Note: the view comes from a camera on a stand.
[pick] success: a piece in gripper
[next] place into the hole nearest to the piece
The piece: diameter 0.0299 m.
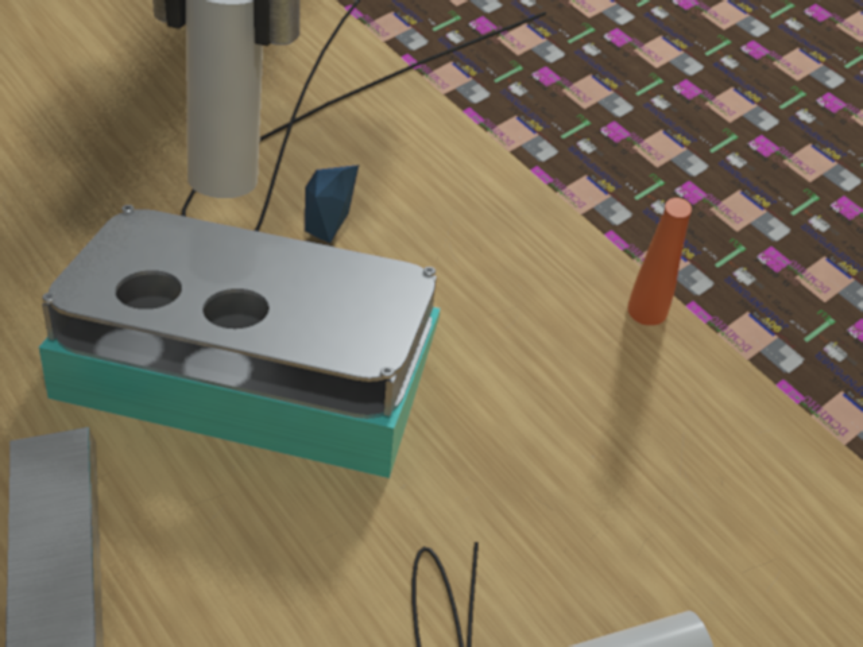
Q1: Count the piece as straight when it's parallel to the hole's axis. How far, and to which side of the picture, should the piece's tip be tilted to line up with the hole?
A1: 3° to the right
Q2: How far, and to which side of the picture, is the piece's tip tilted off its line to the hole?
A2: 3° to the left
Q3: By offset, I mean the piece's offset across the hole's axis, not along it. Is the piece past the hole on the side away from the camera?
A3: Yes
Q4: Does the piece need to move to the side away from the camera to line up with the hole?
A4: No
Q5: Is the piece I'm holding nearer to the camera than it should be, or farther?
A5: It's farther than it should be.
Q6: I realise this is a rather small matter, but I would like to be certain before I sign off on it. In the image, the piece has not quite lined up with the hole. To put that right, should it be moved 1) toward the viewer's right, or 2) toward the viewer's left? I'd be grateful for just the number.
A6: 1
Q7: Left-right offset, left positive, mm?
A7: 3.2 mm
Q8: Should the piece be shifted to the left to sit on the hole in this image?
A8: No
